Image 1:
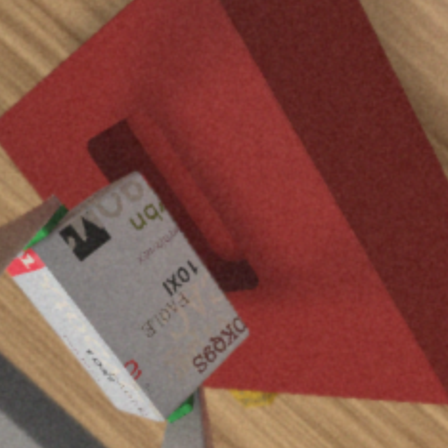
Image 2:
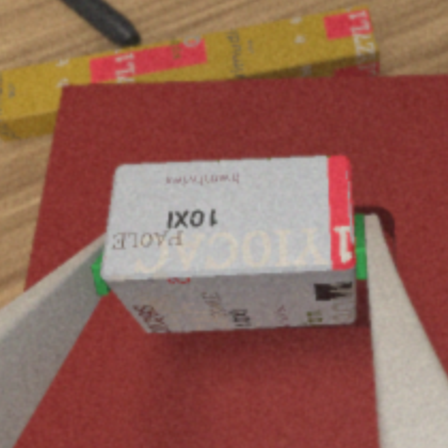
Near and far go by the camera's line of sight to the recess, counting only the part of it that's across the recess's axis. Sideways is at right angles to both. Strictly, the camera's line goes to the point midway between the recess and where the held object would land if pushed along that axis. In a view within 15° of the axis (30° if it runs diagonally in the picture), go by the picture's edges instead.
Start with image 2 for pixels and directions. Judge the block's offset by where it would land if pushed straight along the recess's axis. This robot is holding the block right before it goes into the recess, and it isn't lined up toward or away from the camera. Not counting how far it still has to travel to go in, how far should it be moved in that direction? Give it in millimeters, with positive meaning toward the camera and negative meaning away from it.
-2.5 mm

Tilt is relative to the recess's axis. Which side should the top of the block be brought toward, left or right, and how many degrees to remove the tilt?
Left, 4.7°

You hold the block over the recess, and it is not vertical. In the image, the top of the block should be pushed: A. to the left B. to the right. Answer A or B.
A

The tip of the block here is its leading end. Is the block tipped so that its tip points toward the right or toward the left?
Its tip points toward the left.

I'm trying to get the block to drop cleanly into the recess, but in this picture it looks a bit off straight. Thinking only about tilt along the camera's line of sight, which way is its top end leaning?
Away from the camera

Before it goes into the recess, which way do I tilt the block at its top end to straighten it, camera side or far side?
Camera side

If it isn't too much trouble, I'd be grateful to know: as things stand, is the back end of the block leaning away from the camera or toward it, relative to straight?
Away

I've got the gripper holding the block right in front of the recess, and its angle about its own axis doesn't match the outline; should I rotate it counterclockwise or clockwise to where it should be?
Rotate it 2.6° clockwise.

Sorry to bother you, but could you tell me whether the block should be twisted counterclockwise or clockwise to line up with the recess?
Clockwise

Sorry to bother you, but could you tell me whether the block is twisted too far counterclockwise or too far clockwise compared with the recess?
Counterclockwise

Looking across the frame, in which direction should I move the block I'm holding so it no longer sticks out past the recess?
To the right.

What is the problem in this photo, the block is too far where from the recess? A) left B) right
A
